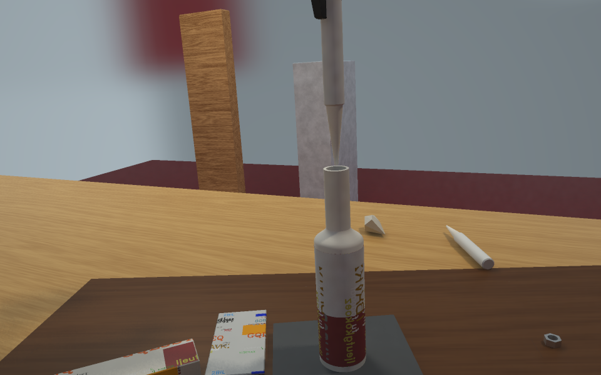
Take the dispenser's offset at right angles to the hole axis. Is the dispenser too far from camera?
Yes
